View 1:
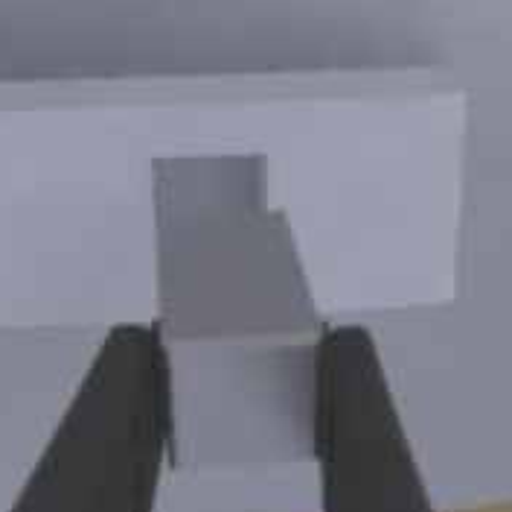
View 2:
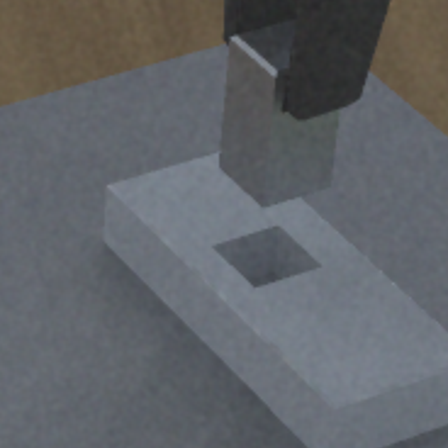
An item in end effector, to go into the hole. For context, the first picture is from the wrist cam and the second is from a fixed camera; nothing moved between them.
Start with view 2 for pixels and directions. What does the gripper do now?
It's lined up and straight, so push it straight in.
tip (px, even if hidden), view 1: [220, 267]
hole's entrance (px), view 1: [211, 209]
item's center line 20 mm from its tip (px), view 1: [234, 347]
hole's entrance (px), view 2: [266, 256]
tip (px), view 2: [274, 180]
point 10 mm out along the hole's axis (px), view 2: [270, 216]
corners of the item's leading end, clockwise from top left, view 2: [224, 171], [284, 153], [324, 189], [263, 208]
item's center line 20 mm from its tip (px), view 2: [282, 97]
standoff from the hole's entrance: 18.8 mm
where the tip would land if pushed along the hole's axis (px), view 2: [266, 256]
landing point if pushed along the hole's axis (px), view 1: [211, 208]
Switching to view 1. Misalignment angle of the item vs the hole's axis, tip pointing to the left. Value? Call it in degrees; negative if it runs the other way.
0
